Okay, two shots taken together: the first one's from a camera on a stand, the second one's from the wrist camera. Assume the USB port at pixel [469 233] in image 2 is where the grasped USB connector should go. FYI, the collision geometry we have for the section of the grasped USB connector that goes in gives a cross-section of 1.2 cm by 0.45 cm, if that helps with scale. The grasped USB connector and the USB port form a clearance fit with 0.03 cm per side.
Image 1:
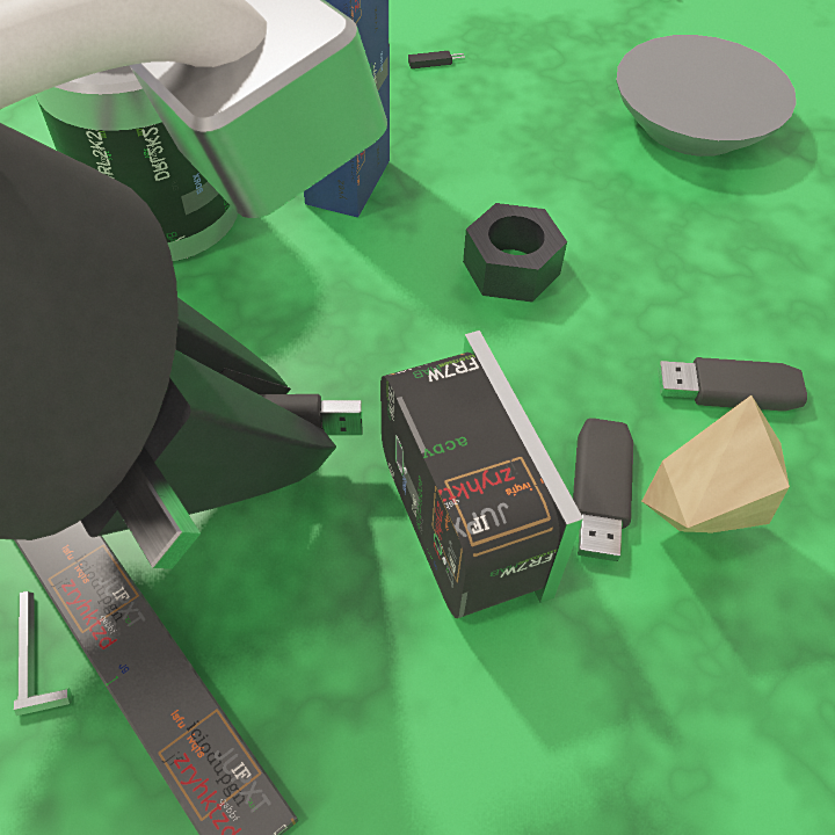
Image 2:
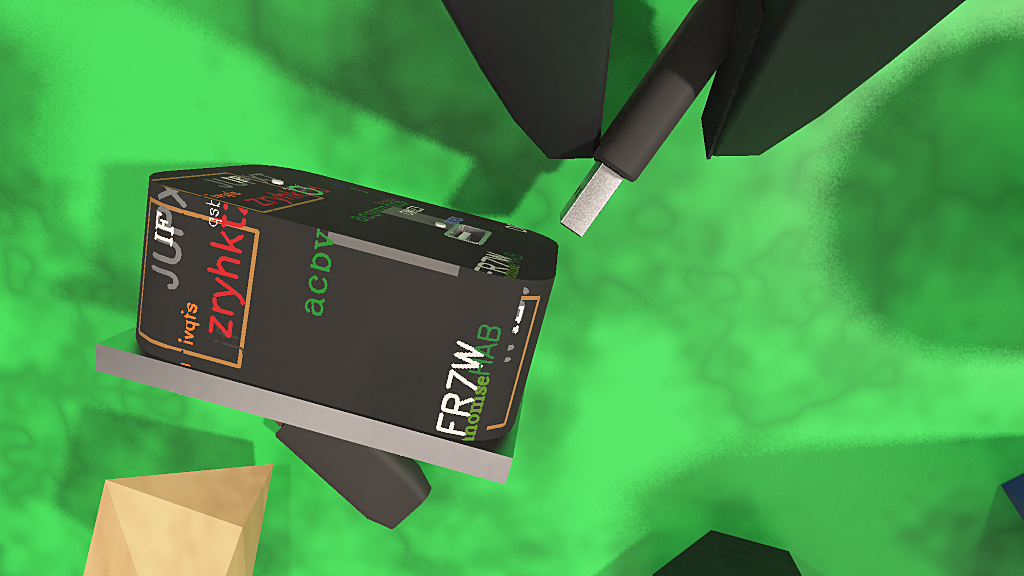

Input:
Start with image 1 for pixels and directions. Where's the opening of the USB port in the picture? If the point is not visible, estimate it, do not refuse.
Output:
(399, 455)
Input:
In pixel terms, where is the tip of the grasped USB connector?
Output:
(362, 418)
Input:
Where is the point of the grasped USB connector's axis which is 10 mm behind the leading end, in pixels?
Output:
(328, 418)
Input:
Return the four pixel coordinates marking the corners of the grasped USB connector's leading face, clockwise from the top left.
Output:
(361, 399), (363, 423), (362, 435), (360, 411)
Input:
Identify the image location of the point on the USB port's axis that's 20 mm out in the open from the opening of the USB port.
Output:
(333, 475)
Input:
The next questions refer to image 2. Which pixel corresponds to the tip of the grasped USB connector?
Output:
(569, 225)
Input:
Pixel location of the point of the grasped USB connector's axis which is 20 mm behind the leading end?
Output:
(639, 127)
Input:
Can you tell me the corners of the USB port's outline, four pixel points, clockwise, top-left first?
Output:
(448, 235), (461, 225), (487, 231), (477, 243)
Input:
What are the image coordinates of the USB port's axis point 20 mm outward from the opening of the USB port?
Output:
(495, 120)
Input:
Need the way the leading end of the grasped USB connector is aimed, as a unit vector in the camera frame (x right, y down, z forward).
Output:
[-0.56, 0.80, 0.24]
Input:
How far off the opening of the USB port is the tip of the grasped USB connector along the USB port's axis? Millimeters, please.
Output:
5.8 mm
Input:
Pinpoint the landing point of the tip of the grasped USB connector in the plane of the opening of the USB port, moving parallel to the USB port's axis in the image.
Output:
(560, 257)
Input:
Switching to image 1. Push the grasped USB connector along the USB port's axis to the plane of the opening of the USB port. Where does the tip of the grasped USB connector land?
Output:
(380, 412)
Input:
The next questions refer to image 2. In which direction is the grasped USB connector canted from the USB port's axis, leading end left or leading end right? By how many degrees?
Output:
Left, 20°
